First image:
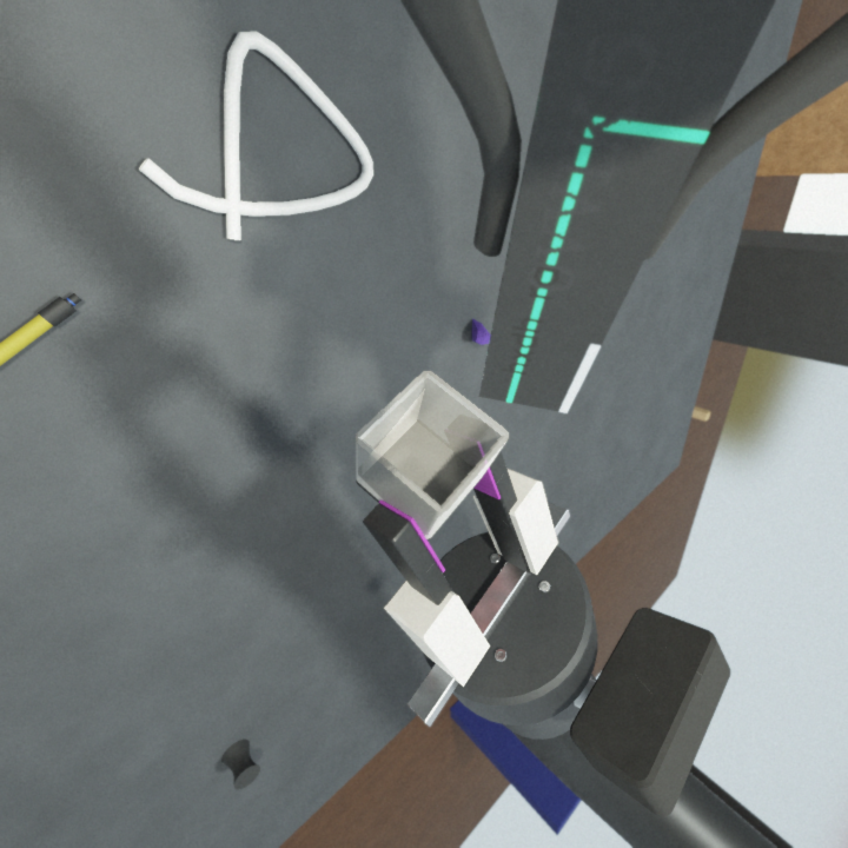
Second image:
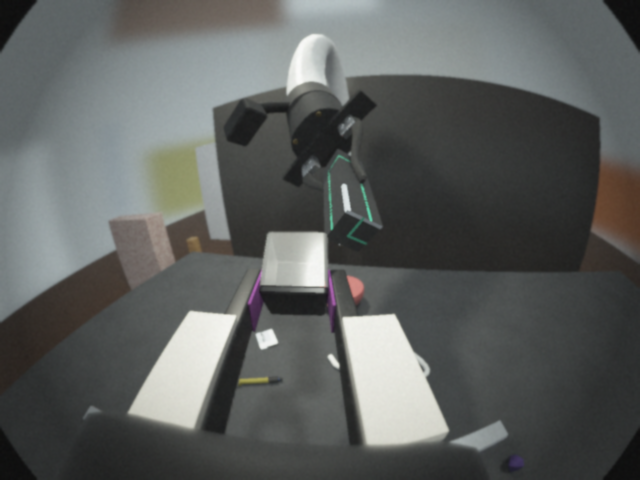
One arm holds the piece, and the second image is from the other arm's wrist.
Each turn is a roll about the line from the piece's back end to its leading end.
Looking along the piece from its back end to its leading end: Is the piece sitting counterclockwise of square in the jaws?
no
